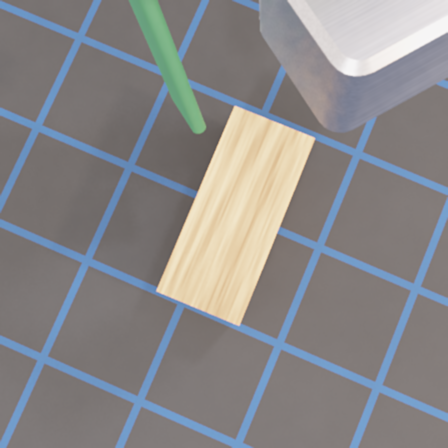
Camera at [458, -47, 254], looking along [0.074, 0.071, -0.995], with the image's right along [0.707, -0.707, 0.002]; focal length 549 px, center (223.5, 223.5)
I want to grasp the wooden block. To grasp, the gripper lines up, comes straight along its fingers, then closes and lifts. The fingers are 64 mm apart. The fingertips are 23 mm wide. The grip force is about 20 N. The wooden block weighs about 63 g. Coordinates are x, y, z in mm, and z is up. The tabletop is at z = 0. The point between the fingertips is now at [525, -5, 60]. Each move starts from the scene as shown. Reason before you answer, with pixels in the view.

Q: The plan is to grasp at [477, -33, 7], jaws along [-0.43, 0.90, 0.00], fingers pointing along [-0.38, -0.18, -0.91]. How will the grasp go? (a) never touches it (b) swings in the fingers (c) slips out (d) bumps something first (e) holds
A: Open fingertips: [163, 206] and [297, 253]
Their height above the table: 7 mm
Way in: clear.
The fingers overlap it by 38 mm from their tips.
Width at the pads: 35 mm
Once gripped, the pads press on it head-on.
Weight: about 63 g
Center of mass: [235, 218]
The pads can hold that.
Answer: e

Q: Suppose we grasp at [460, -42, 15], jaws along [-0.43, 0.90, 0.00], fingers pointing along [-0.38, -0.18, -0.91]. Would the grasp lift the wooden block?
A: Open fingertips: [148, 243] and [287, 292]
Their height above the table: 15 mm
Way in: clear.
The fingers overlap it by 30 mm from their tips.
Width at the pads: 35 mm
Once gripped, the pads press on it head-on.
Weight: about 63 g
Center of mass: [235, 218]
The pads can hold that.
Answer: Yes.

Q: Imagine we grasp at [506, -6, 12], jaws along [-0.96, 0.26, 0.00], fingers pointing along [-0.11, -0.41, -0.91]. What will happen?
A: Open fingertips: [171, 174] and [294, 105]
Their height above the table: 12 mm
Way in: clear.
The fingers overlap it by 25 mm from their tips.
They only catch its edge, so the first finger pushes it aside.
Answer: A finger catches its edge, and pushes it aside.

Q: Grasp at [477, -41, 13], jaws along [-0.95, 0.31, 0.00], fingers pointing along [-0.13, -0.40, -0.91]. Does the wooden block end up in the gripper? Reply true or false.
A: Open fingertips: [177, 274] and [307, 208]
Their height above the table: 13 mm
Way in: a finger hits the wooden block at [295, 148].
Answer: false

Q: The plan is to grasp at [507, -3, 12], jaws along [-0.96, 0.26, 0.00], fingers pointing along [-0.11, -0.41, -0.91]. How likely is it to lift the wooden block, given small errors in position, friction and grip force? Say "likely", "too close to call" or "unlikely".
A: Open fingertips: [168, 168] and [291, 99]
Their height above the table: 12 mm
Way in: clear.
The fingers overlap it by 24 mm from their tips.
They meet a corner or a slope.
That's too steep for friction to hold.
Answer: unlikely
